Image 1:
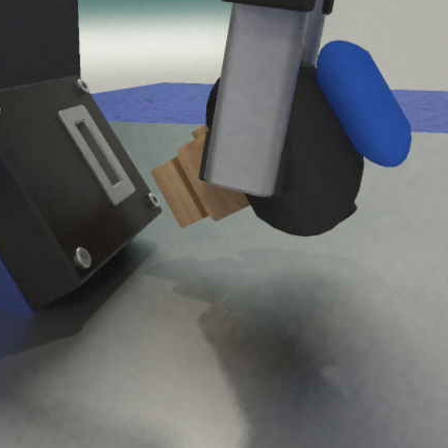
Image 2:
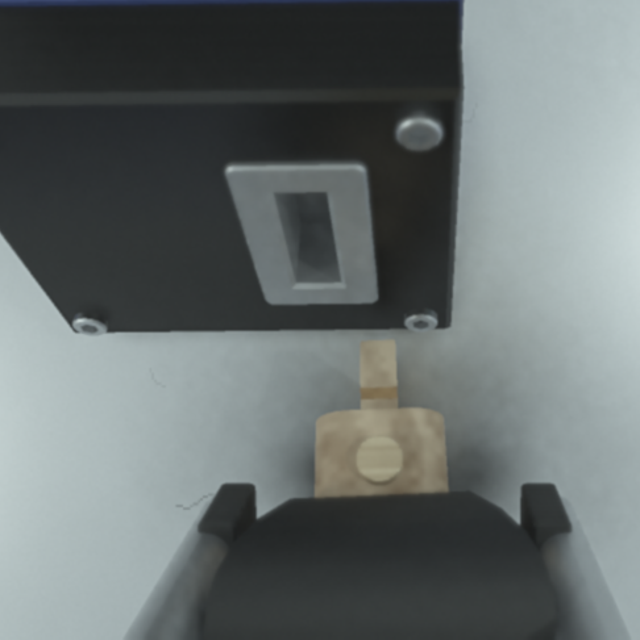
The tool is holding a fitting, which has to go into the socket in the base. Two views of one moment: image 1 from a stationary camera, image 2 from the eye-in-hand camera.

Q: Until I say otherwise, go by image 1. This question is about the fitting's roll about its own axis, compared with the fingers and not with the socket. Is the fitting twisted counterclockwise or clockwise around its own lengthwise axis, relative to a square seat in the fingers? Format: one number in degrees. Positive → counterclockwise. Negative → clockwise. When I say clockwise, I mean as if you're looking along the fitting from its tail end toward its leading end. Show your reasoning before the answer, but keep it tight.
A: Across its leading end, its midline runs from (153, 171) to (182, 225)
Square in the fingers, that would run from (152, 171) to (182, 225)
So it's rolled about 1° clockwise
Answer: -1
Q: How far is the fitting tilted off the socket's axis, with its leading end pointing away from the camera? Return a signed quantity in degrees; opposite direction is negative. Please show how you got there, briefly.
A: If it were straight, the fitting would be seen about 67° from end-on
It's seen about 69° from end-on
Its tail end leans 69 - 67 = 2° away from the camera, so its leading end points toward the camera
Answer: -2
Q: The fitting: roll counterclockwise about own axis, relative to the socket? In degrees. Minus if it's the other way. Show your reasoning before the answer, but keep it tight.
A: Across its leading end, its midline runs from (153, 171) to (182, 225)
Matched to the socket, that would run from (152, 171) to (182, 225)
So it's rolled about 1° clockwise
Answer: -1
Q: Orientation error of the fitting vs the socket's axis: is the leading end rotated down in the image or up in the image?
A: up
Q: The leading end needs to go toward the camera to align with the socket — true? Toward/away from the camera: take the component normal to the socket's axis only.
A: yes
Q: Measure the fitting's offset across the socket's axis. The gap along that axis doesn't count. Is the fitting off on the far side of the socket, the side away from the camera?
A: Yes
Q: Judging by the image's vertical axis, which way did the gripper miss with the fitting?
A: Down
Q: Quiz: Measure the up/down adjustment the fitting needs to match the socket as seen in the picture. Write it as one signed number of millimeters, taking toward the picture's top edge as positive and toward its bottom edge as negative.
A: +24.6 mm
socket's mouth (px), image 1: (99, 152)
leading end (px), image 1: (167, 198)
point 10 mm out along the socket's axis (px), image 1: (122, 136)
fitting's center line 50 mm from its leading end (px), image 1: (306, 128)
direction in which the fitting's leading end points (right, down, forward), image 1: [-0.80, 0.46, 0.38]
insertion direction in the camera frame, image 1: [-0.76, 0.50, 0.41]
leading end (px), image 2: (379, 366)
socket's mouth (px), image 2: (309, 244)
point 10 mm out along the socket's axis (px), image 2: (305, 300)
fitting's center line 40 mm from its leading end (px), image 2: (385, 612)
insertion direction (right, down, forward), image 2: [-0.01, -0.85, 0.52]
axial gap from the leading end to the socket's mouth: 8.0 mm
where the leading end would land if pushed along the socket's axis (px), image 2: (380, 326)
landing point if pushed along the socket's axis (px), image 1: (148, 209)
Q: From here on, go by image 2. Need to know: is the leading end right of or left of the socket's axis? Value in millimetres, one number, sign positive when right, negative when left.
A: 12.0
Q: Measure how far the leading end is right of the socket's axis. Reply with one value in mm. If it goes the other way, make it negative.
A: 12.0
